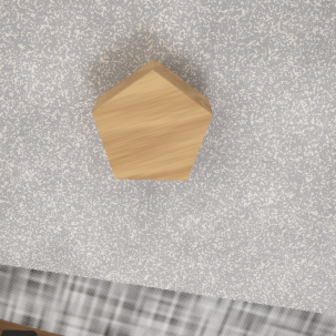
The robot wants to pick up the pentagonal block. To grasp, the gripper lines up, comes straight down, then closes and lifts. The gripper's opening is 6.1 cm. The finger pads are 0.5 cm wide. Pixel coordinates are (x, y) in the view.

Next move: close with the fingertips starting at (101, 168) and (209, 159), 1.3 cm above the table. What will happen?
It's held firmly, and lifts cleanly.
